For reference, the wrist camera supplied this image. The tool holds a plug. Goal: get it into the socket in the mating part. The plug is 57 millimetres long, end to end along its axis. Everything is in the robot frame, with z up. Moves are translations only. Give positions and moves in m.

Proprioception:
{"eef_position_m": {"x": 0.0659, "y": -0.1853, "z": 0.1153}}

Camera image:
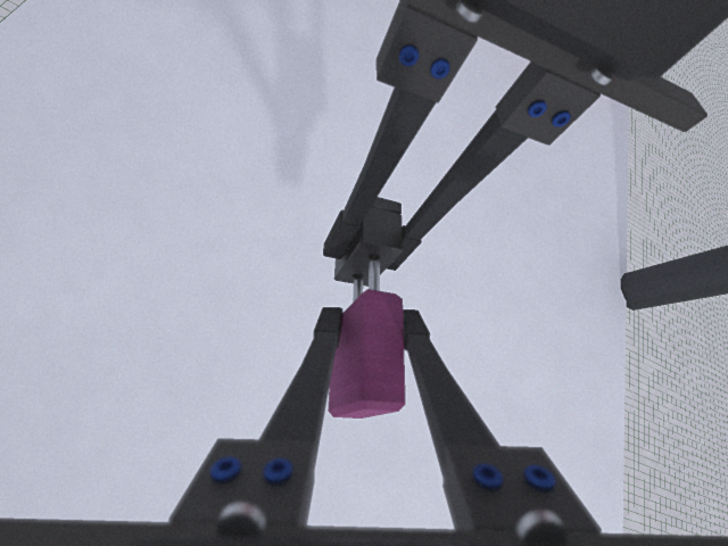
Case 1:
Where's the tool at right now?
{"x": 0.0659, "y": -0.1853, "z": 0.1153}
